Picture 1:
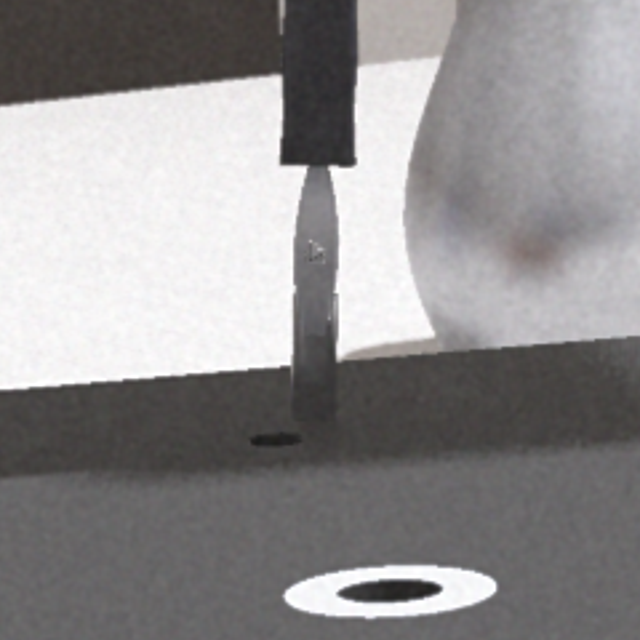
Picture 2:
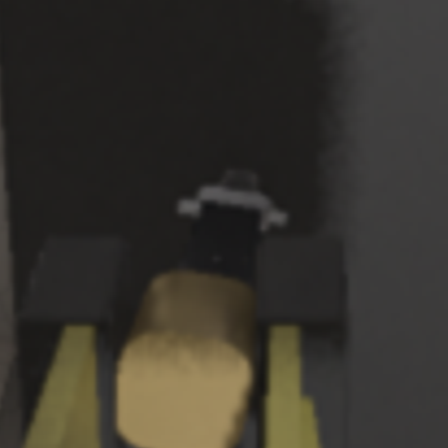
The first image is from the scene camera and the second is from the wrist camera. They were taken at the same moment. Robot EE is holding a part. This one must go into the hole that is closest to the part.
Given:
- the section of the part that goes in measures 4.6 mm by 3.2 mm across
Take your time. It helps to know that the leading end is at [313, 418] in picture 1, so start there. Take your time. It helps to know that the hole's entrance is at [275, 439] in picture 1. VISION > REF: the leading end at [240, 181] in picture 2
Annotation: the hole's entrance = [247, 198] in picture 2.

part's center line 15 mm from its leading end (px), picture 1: [317, 202]
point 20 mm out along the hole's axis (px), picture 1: [257, 152]
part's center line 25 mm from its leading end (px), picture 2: [223, 245]
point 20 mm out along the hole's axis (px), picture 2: [242, 264]
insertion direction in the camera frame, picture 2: [0.00, -0.38, 0.92]
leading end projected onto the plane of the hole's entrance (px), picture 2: [241, 178]
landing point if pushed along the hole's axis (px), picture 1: [314, 434]
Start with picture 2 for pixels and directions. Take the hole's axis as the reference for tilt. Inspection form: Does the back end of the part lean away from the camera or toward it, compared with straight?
The back end leans 5° toward the camera.
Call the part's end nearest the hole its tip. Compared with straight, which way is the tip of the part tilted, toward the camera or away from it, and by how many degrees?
Away from the camera, 5°
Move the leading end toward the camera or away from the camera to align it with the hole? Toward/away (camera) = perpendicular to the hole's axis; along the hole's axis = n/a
away
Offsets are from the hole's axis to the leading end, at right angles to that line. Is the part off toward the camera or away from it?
toward
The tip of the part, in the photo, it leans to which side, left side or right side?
right
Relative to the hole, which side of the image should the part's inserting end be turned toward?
Left
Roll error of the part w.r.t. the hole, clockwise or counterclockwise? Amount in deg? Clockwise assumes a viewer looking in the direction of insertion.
Hard to tell from this view: probably between 29° clockwise and 0°. A closer look or another angle would help.
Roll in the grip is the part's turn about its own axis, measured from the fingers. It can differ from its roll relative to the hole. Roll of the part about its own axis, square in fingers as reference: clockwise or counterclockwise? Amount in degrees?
Can't tell exactly from this view: probably between 13° clockwise and 15° counterclockwise. I'd look again from closer, or from another side.
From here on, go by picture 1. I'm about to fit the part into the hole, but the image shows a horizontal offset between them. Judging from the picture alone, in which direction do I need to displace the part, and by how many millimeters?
Left, 3 mm.
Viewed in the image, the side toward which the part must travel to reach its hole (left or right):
Left
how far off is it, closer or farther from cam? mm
farther, 1 mm
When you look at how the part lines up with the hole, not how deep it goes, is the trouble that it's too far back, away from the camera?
Yes
